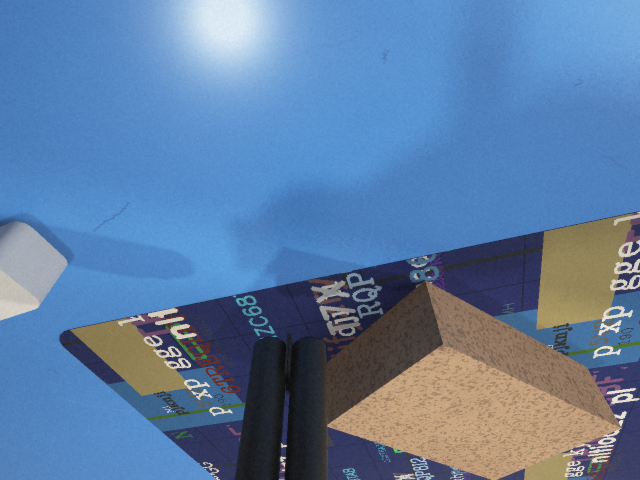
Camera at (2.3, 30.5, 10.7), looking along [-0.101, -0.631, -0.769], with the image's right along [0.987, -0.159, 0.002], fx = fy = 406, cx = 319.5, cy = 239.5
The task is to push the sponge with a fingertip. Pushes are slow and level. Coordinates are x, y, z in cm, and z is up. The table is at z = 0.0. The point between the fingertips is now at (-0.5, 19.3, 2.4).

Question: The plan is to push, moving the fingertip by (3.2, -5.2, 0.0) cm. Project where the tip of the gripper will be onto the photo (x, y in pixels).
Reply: (391, 412)

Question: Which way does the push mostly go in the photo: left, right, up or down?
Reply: right

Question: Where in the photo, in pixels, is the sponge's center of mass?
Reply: (464, 394)

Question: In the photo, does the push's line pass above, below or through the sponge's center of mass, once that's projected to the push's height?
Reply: Below it

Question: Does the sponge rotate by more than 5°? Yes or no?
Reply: Yes

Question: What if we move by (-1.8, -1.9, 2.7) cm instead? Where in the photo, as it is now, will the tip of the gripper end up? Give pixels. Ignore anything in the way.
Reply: (241, 454)

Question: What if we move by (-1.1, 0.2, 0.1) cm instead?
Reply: (258, 347)

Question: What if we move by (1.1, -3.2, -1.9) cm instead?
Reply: (333, 348)

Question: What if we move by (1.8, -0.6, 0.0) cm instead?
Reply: (345, 350)

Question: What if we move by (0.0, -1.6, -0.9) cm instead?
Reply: (300, 349)
